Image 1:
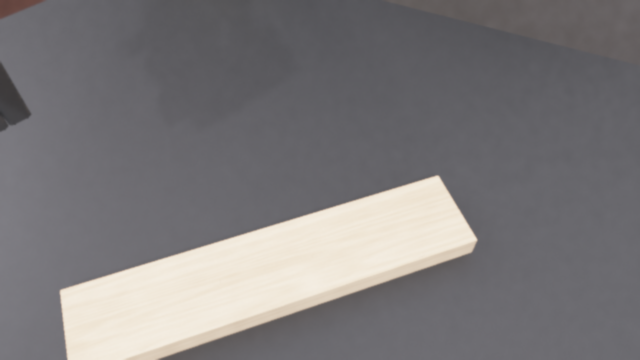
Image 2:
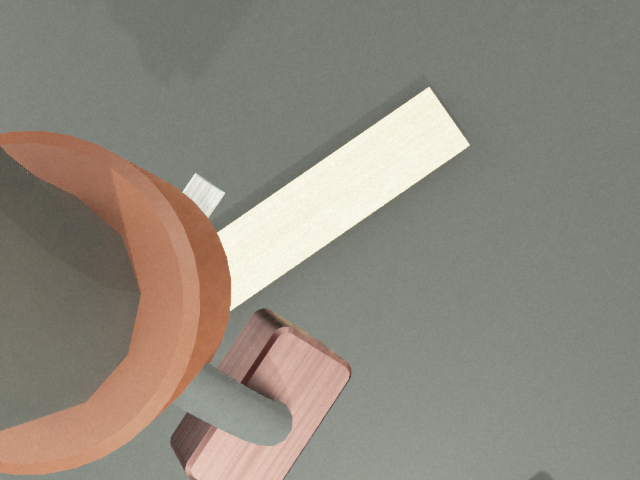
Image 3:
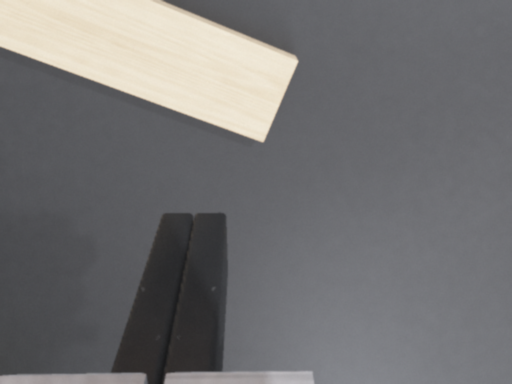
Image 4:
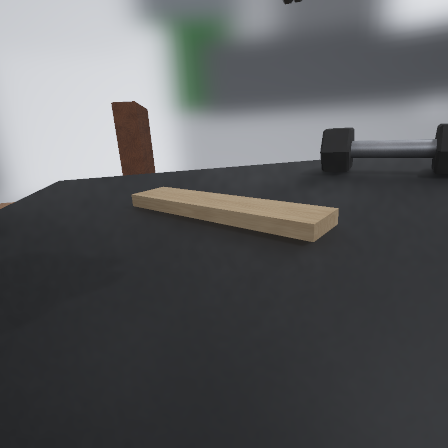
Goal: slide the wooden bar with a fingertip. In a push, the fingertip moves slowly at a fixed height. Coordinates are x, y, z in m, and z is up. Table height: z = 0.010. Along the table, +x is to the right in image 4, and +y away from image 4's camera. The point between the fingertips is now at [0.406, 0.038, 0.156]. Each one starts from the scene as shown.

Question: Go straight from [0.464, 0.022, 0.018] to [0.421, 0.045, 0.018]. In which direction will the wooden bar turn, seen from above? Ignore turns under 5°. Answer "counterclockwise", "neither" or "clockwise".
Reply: neither

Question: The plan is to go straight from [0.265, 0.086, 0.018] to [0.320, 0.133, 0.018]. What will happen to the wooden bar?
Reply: It slides, and turns clockwise by about 25° (seen from above).

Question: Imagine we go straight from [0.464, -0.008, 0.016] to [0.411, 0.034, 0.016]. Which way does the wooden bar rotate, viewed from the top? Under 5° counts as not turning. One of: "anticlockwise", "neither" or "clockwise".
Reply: neither

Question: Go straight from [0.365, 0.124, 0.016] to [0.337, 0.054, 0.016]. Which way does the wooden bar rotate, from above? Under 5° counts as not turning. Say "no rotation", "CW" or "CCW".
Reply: CCW

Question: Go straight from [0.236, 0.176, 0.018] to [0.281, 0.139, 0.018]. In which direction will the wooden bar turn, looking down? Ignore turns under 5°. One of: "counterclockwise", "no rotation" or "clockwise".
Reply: no rotation

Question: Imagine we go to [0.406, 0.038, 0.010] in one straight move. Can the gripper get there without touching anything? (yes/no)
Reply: no

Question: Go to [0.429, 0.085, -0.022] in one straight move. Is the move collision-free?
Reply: No

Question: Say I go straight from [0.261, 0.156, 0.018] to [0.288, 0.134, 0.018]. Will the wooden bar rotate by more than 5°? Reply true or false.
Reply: false

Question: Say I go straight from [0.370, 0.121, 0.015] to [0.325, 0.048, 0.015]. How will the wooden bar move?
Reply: It slides, and turns counterclockwise by about 35° (seen from above).

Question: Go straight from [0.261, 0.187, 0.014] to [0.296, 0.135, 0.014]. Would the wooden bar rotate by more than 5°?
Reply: No

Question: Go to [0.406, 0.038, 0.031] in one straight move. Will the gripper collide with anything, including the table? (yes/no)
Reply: no

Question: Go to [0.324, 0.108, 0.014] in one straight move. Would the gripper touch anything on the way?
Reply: Yes.
